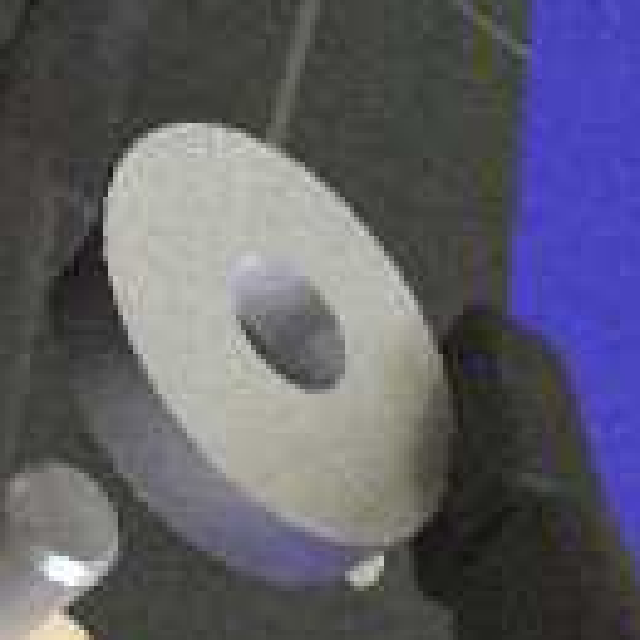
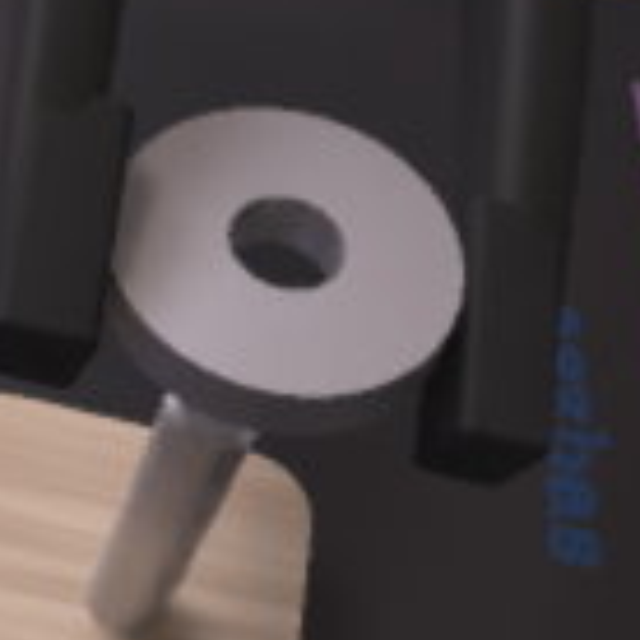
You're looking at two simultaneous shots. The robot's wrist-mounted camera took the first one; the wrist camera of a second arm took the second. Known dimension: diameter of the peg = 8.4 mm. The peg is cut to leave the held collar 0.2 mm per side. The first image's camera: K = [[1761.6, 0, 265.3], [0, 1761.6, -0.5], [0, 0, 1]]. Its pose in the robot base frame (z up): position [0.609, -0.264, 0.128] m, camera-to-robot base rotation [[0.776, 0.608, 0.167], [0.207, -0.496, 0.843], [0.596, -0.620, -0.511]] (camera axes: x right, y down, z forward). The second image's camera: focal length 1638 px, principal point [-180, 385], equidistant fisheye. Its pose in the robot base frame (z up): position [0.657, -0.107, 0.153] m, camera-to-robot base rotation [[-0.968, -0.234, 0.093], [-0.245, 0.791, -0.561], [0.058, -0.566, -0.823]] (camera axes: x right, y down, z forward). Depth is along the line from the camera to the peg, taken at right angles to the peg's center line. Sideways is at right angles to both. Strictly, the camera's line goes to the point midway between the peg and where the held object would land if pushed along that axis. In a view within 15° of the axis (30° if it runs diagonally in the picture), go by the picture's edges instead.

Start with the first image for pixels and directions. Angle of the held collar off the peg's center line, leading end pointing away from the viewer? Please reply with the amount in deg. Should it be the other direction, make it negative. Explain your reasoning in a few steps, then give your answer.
Leading end at [228, 365]
10 mm back along its center line: [346, 279]
If it were straight, that would be at [333, 273]
The difference has a component of 6.0 px away from the viewer
At about 10.38 px/mm, that's 6.0 / 10.38 = 0.6 mm
Its rear end leans asin(0.6 / 10) = 3° that way, so its leading end points toward the viewer
=> -3
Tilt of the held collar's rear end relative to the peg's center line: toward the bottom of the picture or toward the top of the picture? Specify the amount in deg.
4 degrees down
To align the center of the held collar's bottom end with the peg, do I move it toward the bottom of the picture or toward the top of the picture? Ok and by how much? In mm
0.5 mm down
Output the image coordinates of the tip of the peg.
[71, 513]
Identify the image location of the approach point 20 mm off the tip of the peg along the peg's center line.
[260, 348]
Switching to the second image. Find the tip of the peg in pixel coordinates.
[217, 402]
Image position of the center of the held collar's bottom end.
[274, 287]
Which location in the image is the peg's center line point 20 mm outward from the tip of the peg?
[284, 251]
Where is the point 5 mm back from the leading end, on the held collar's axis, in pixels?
[286, 245]
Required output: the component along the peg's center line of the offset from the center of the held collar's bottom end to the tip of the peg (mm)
16.8
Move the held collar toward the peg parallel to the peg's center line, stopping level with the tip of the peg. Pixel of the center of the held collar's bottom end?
[218, 410]
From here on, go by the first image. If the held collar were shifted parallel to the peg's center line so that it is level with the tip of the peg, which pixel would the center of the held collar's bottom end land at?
[72, 502]
